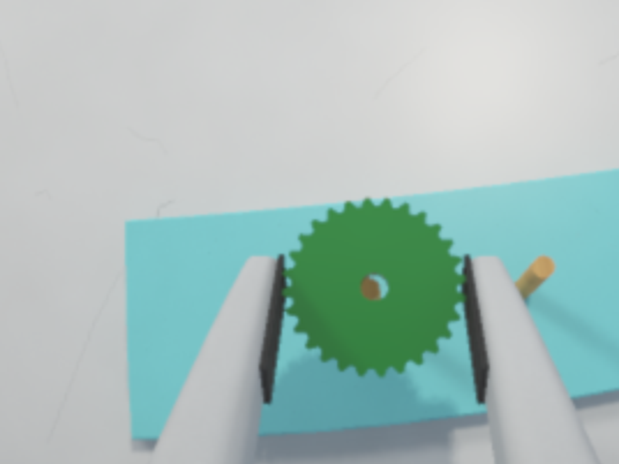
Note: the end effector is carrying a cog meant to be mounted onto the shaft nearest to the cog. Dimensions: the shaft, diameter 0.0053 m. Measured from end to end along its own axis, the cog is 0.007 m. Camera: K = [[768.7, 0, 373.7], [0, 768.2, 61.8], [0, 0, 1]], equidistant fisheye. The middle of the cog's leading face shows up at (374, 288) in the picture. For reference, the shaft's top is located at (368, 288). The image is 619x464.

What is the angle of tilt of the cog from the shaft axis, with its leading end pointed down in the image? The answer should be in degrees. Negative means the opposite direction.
-6

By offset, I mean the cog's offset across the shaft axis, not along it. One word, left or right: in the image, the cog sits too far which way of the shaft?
right

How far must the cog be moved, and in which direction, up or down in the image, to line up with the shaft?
1.5 mm up

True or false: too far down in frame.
True

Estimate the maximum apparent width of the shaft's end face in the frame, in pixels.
24 px

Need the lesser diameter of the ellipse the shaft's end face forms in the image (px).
23 px

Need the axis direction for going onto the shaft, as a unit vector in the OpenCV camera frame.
[0.02, 0.45, 0.89]

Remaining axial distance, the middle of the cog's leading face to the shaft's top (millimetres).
Can't tell exactly from nearly end-on: about 0 to 16 mm. A side view would help.

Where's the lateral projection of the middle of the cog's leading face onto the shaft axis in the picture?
(367, 281)

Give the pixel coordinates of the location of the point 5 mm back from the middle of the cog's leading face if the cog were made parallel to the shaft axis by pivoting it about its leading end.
(373, 284)

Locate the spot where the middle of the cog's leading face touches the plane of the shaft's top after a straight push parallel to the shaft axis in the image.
(374, 295)
